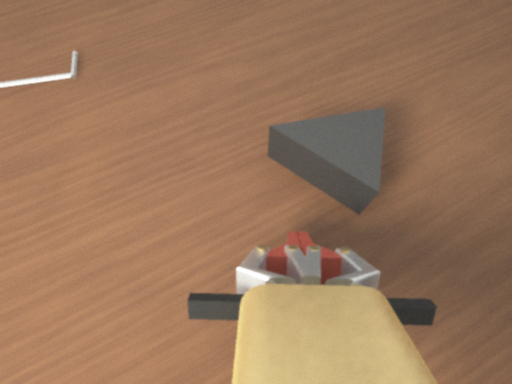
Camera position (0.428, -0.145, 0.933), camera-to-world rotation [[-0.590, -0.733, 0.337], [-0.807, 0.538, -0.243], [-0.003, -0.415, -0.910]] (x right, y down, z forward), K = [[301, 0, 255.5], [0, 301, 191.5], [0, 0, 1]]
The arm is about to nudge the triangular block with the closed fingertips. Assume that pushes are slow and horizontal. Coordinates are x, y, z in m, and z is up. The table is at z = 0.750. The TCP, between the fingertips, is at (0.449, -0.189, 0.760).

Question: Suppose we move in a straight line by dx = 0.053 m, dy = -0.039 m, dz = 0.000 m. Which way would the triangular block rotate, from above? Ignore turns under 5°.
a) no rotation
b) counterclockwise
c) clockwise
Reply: c
